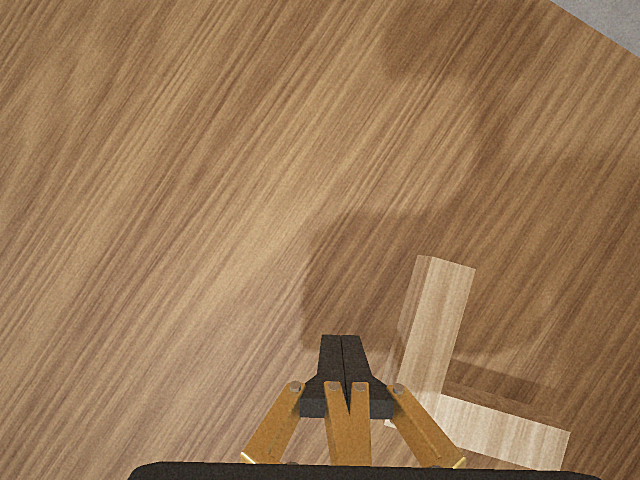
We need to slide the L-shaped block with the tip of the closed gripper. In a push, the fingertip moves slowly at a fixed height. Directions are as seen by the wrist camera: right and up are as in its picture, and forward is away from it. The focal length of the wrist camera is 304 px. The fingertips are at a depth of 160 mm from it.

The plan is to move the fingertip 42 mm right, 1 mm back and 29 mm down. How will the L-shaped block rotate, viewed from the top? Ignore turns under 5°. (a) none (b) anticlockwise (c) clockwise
b

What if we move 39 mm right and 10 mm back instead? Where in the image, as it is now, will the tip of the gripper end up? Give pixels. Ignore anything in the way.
[421, 349]
